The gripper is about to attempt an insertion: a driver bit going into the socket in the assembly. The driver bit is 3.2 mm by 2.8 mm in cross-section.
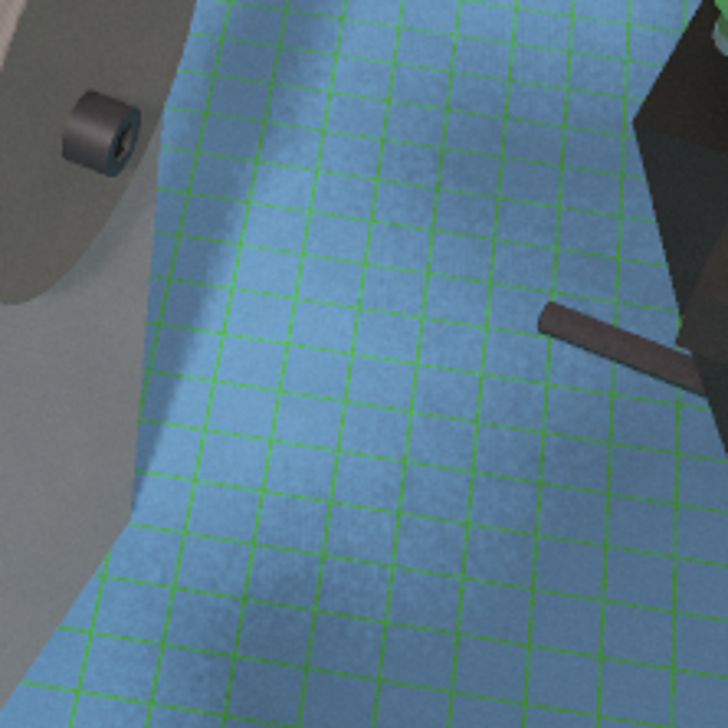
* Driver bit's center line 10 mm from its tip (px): (645, 356)
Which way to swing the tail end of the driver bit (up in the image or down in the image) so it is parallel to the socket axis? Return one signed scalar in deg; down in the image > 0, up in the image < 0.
0
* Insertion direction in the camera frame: [-0.89, -0.37, 0.27]
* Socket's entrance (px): (124, 142)
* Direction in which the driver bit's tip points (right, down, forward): [-0.88, -0.38, 0.28]
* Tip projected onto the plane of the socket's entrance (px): (126, 153)
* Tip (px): (542, 315)
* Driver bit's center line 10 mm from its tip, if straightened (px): (645, 355)
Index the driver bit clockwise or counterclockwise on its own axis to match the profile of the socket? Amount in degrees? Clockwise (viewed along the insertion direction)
Hard to tell from this view: somewhere between 26° clockwise and 17° counterclockwise. A closer look or another angle would help.
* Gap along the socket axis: 43 mm
